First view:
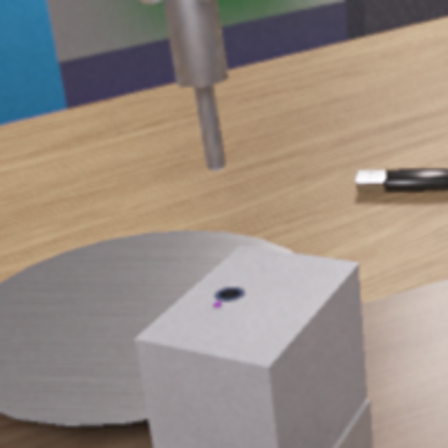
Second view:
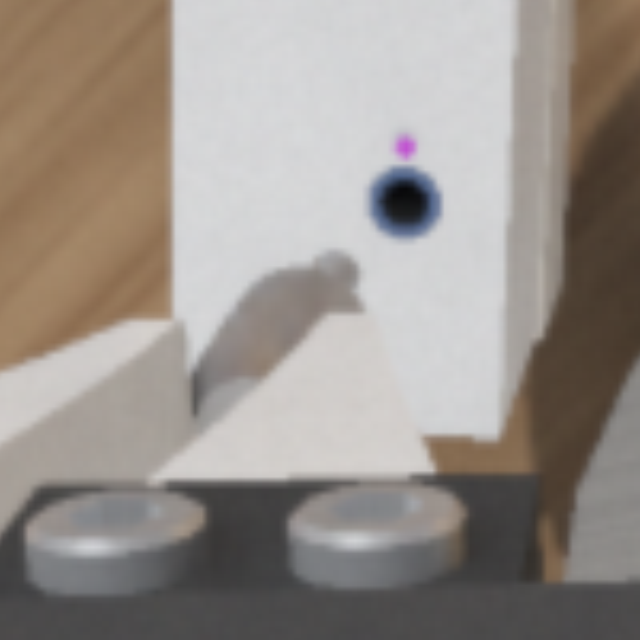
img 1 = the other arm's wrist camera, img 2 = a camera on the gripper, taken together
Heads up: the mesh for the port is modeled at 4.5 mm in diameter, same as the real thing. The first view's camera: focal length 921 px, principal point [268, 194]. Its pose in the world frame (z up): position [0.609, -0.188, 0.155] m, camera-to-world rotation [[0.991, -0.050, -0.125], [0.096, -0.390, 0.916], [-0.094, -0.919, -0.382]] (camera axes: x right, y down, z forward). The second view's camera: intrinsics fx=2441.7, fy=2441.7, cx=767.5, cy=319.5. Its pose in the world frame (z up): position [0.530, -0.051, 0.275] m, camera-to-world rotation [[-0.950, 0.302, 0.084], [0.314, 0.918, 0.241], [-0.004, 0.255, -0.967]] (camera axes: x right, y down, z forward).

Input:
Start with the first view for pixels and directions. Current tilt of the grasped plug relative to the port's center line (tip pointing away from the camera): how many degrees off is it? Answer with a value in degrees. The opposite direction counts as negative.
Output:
-1
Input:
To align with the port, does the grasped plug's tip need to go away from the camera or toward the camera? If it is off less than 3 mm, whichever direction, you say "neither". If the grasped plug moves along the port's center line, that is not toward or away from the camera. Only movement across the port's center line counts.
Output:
neither
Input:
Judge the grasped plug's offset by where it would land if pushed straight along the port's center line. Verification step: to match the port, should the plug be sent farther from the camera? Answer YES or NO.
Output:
YES
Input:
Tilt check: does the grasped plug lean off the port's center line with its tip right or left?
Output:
Right
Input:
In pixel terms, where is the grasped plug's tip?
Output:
[216, 168]
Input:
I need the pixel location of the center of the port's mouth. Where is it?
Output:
[229, 294]
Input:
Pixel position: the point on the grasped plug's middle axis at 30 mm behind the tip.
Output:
[192, 18]
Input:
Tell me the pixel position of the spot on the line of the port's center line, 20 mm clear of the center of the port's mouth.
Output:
[218, 207]
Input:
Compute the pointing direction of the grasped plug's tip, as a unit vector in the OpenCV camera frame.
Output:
[0.13, 0.92, 0.36]
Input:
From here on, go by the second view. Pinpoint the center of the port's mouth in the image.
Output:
[404, 203]
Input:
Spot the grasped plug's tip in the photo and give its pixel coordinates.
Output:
[335, 273]
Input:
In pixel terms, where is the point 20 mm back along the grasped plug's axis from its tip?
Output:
[296, 341]
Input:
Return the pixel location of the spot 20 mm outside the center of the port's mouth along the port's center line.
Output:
[367, 254]
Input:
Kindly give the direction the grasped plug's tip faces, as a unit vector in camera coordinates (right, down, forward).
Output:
[-0.04, -0.26, 0.97]
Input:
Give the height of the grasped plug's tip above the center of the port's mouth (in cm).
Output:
2.9 cm
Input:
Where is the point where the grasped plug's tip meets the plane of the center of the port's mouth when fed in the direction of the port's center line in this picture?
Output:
[392, 196]
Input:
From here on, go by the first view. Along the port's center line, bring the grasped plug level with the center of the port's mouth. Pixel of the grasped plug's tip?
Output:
[232, 296]
